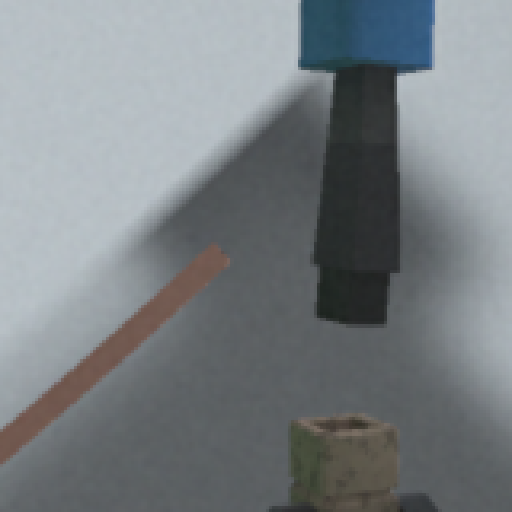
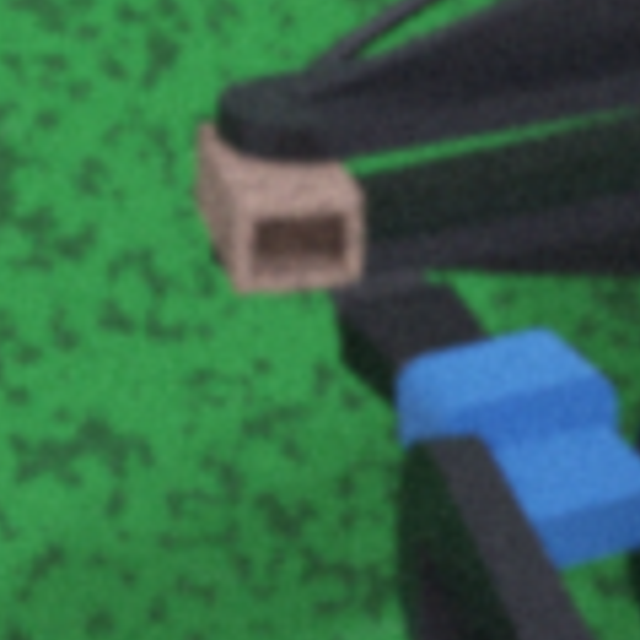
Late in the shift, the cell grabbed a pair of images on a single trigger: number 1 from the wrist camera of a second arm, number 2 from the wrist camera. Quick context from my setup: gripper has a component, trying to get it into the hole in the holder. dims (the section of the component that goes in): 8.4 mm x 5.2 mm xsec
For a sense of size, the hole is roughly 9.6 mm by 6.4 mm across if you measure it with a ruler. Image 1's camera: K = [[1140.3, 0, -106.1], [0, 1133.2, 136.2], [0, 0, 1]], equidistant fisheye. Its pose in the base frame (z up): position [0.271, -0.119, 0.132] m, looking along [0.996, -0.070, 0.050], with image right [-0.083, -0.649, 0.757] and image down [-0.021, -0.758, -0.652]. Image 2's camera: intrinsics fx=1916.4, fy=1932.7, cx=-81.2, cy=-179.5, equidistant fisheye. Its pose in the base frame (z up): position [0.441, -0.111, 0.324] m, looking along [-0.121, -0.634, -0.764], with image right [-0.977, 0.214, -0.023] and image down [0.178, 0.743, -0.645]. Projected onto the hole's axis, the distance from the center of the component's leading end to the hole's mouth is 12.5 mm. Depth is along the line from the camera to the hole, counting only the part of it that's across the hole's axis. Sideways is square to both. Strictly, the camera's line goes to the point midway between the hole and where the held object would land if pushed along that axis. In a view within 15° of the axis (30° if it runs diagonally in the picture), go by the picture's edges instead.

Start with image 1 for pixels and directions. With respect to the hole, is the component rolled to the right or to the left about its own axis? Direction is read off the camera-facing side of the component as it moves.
right

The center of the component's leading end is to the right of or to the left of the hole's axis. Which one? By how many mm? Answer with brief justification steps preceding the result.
Leading end at (349, 321), hole at (342, 423)
Gap along the axis ≈ 12.5 mm
Pushed straight in, it lands at (351, 429)
Its miss has a component of 9.2 px to the right
Scale that way ≈ 8.4 px/mm
Offset = 9.2 / 8.4 = 1.1 mm
Answer: 1.1 mm right

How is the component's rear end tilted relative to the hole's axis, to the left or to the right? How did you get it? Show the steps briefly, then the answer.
Leading end at (349, 321)
30 mm back along its center line: (364, 60)
If it were straight, that would be at (334, 61)
The difference has a component of 30.8 px to the right
At about 8.48 px/mm, that's 30.8 / 8.48 = 3.6 mm
Its rear end leans asin(3.6 / 30) = 7° that way, so its leading end points to the left
Answer: right

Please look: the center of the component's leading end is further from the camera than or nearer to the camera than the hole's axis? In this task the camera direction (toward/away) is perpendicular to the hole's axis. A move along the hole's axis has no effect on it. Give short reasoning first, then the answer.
Image 1: leading end at (349, 321), hole at (342, 423)
Image 2: leading end at (374, 301), hole at (299, 247)
Let g be the gap along the axis, d the offset away from image 1's camera, and s the offset to the right in image 1
s ≈ 1.1 mm
In image 1 it looks 11.6 mm out along the axis: 0.99 g + 0.17 d = 11.6
In image 2 it looks 7.9 mm out along the axis: 0.45 g - 0.65 d - 0.6 s = 7.9
Solving: g = 12.5 mm, d = -4.5 mm
Answer: nearer
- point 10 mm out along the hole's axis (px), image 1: (341, 340)
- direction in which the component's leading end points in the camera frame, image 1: [-0.07, 1.00, -0.04]
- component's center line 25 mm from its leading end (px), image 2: (466, 398)
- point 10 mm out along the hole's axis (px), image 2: (322, 289)
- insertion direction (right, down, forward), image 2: [-0.03, -0.19, 0.98]
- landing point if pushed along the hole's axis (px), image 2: (343, 248)
